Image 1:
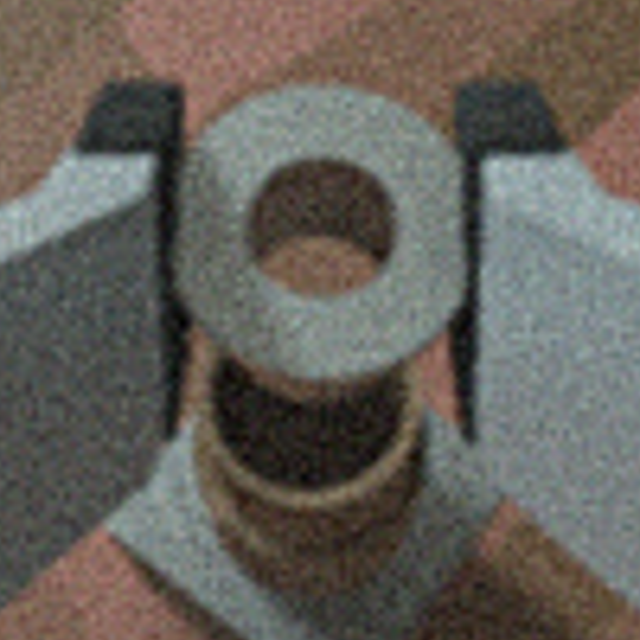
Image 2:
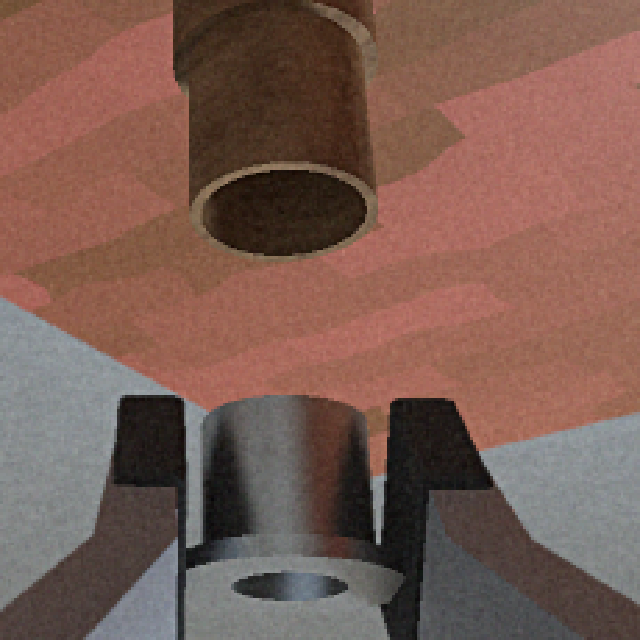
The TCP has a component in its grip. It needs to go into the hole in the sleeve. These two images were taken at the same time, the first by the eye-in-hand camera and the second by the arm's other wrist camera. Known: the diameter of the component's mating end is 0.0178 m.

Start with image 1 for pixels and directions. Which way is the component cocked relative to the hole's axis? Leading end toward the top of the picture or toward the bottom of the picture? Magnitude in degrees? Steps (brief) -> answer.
Leading end at [318, 301]
10 mm back along its center line: [320, 258]
If it were straight, that would be at [318, 263]
The difference has a component of 5.2 px toward the top of the picture
At about 11.92 px/mm, that's 5.2 / 11.92 = 0.4 mm
Its back end leans asin(0.4 / 10) = 2° that way, so its leading end points toward the bottom of the picture
Final answer: Down, 2°
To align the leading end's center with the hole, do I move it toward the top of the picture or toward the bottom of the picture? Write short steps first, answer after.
Leading end at [318, 301], hole at [308, 395]
Gap along the axis ≈ 25.4 mm
Pushed straight in, it lands at [319, 377]
Its miss has a component of 17.8 px toward the top of the picture
Scale that way ≈ 9.77 px/mm
Offset = 17.8 / 9.77 = 1.8 mm
Final answer: Down
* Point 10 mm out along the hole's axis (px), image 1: [308, 368]
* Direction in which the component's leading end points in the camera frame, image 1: [-0.01, 0.50, 0.87]
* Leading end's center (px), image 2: [284, 425]
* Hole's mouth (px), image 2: [283, 214]
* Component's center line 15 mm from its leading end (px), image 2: [288, 568]
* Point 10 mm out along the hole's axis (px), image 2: [288, 290]
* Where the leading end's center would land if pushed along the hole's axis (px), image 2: [273, 222]
